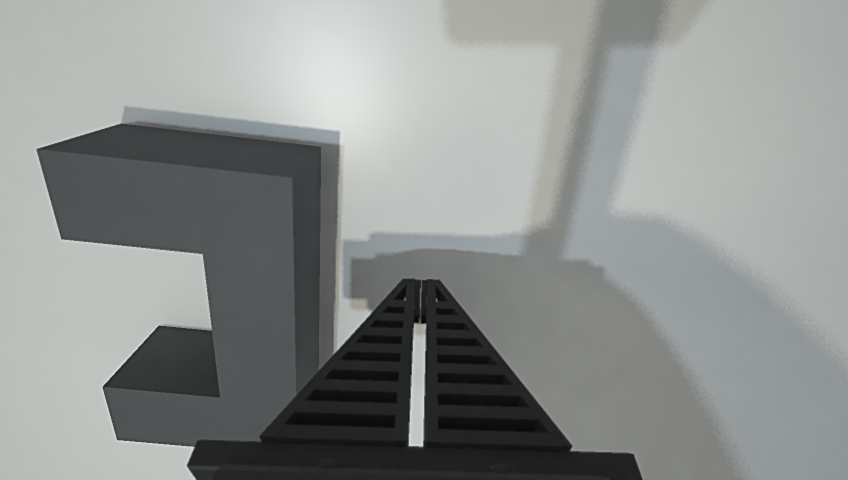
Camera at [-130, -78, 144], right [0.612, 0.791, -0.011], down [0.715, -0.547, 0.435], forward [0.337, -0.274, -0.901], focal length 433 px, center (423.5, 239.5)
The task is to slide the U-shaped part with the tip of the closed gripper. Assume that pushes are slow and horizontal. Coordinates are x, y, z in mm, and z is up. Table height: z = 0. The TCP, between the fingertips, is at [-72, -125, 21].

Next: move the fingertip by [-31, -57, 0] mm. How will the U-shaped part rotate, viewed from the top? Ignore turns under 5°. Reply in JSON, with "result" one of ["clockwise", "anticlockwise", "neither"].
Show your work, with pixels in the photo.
The push goes from [421, 283] to [235, 308].
In the photo, it goes mostly left.
The center of mass is at [231, 301]. Projected to the push's height, it's at [226, 308].
The push's line passes through the center of mass.
Pushing left, through the center of mass, slides it with almost no turn.
Answer: {"result": "neither"}

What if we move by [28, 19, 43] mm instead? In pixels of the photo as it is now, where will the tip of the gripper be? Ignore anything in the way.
[547, 411]

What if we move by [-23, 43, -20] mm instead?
[483, 133]
